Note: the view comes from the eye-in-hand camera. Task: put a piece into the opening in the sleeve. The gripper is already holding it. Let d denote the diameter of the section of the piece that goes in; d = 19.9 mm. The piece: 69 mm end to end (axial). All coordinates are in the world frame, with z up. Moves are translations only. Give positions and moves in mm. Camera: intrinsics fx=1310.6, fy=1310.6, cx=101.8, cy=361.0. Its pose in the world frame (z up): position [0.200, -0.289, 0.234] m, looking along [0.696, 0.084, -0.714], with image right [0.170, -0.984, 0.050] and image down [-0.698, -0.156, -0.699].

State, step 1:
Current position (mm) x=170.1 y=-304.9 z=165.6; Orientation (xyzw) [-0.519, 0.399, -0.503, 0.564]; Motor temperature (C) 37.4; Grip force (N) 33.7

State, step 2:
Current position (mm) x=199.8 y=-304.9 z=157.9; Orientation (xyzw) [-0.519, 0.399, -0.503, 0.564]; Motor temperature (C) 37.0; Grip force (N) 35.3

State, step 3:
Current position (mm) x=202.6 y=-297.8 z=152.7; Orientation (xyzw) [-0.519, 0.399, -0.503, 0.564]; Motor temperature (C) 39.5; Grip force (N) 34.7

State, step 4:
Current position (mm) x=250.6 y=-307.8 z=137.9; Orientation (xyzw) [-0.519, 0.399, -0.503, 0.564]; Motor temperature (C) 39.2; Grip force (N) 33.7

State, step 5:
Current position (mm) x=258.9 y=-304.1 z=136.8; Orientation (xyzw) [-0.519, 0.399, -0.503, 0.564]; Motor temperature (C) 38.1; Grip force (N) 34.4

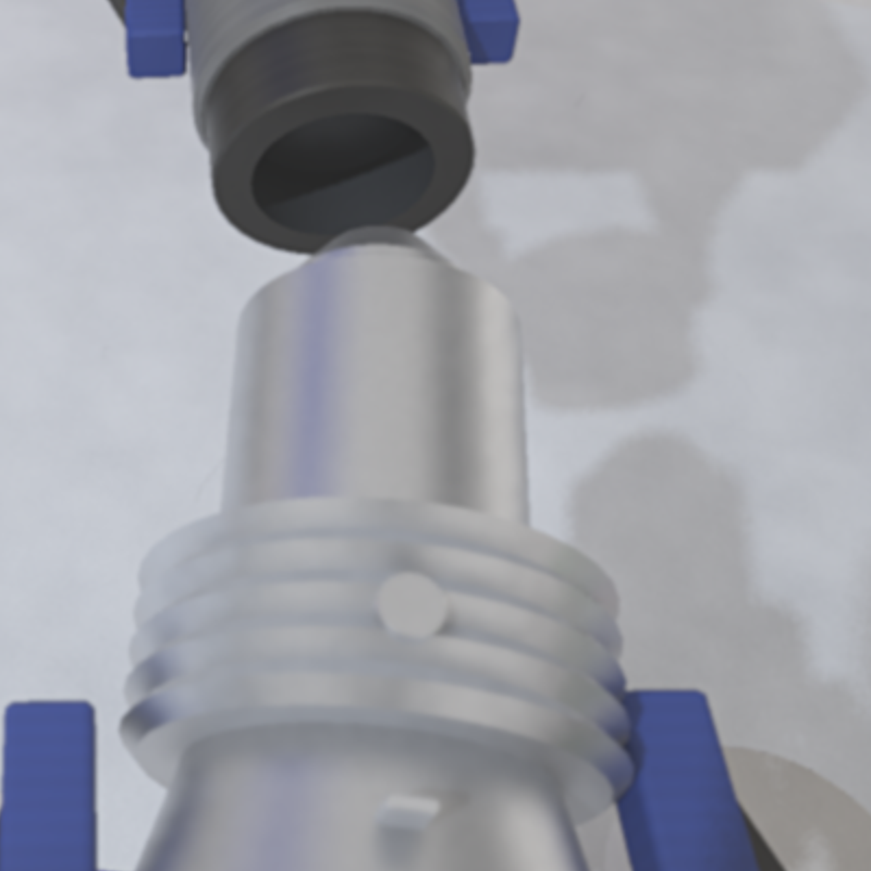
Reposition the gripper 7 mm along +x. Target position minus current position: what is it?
x=7.0 y=0.0 z=0.0
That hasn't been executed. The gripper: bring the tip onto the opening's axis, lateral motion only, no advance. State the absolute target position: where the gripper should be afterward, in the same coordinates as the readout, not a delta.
x=259.6 y=-303.0 z=132.1
